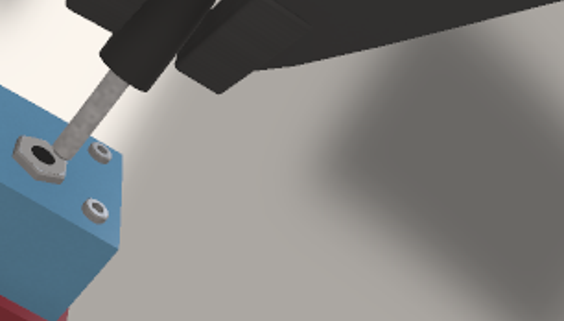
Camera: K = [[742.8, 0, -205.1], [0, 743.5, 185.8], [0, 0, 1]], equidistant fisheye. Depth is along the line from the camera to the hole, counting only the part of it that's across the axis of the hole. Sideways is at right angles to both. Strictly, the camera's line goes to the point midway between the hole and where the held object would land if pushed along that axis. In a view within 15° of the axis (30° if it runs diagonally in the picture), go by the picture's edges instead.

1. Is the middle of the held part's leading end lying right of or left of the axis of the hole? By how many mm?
2.3 mm right
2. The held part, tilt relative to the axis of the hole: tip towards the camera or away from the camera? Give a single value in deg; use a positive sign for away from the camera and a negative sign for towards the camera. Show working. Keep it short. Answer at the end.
If it were straight, the held part would be seen about 62° from end-on
It's seen about 68° from end-on
Its rear end leans 68 - 62 = 6° away from the camera, so its tip points towards the camera
Answer: -6
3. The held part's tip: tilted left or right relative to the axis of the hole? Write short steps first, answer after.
Tip at (60, 154)
30 mm back along its center line: (168, 11)
If it were straight, that would be at (156, 7)
The difference has a component of 12.4 px right
At about 6.65 px/mm, that's 12.4 / 6.65 = 1.9 mm
Its rear end leans asin(1.9 / 30) = 4° that way, so its tip points left
Answer: Left
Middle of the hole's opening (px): (43, 155)
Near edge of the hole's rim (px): (39, 160)
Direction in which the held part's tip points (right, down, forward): [-0.41, 0.70, 0.59]
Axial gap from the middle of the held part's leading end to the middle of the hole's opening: 2.2 mm
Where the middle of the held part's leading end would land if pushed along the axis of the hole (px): (53, 163)
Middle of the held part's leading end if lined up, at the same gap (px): (49, 145)
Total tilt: 7°
